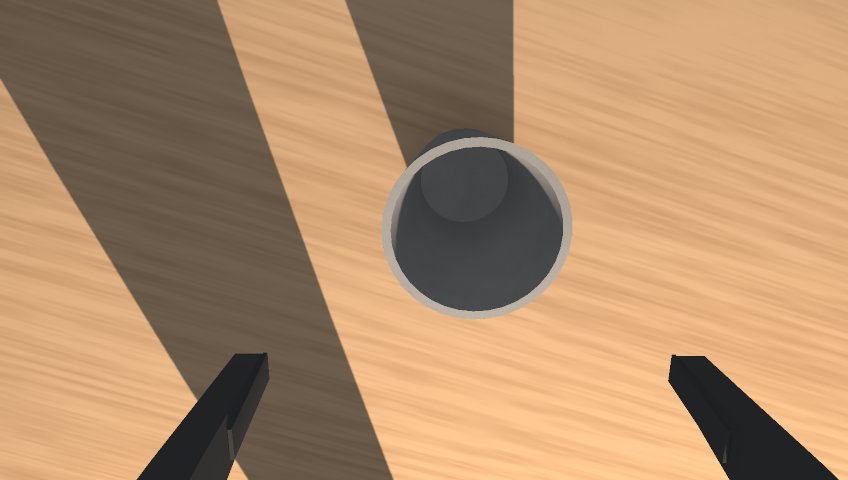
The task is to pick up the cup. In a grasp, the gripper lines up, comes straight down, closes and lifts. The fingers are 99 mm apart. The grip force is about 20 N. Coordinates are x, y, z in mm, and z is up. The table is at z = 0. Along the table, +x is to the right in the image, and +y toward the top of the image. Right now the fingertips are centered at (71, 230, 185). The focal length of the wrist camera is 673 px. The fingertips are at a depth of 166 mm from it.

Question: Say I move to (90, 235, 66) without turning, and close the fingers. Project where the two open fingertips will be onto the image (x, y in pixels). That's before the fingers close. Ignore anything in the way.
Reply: (376, 212) and (616, 213)

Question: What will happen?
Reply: It's held firmly, and lifts cleanly.

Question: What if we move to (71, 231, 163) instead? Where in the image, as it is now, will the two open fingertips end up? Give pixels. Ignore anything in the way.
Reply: (283, 323) and (639, 325)
